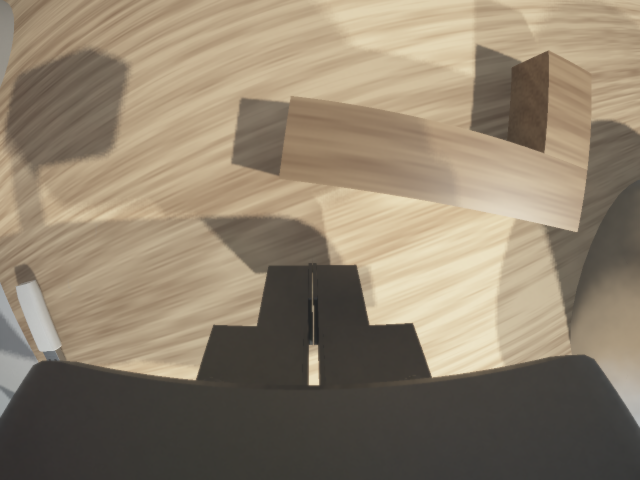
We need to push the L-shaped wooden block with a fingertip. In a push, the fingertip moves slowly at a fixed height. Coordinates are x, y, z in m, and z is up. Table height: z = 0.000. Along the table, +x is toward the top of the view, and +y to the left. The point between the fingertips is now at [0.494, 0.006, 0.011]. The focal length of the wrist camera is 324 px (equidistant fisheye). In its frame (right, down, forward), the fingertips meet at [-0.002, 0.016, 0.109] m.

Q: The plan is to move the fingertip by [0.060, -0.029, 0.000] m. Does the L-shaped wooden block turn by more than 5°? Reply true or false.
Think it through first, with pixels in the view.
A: The push goes from [312, 286] to [402, 108].
In the view, it goes mostly up.
The center of mass is at [480, 151].
The push's line passes left of the center of mass.
Pushing up, left of the center of mass, turns it clockwise.
Answer: true

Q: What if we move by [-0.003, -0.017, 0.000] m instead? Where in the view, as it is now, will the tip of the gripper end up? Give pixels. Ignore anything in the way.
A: [362, 294]

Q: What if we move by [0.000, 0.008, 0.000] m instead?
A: [290, 285]
